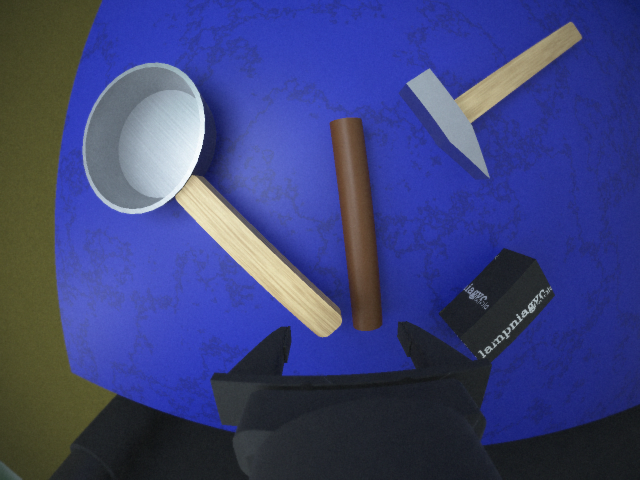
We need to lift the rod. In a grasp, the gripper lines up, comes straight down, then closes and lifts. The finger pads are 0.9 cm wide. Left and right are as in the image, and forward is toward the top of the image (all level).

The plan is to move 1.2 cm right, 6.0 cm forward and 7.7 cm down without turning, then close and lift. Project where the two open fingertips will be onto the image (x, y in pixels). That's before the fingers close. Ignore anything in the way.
(315, 210) and (392, 208)

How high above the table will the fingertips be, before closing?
0.5 cm

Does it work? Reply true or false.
true

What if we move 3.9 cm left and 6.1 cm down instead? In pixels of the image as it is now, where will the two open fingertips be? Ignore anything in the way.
(246, 294) and (324, 293)

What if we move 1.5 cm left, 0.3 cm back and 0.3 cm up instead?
(262, 339) and (370, 337)

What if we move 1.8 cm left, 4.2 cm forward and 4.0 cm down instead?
(267, 242) and (358, 239)

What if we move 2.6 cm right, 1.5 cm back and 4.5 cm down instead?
(336, 322) and (416, 317)

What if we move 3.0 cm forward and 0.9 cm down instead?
(291, 273) and (397, 270)

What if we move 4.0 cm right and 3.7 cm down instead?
(358, 307) and (440, 301)

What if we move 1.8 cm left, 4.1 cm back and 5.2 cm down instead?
(275, 350) and (352, 348)

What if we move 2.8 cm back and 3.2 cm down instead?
(297, 348) and (382, 345)
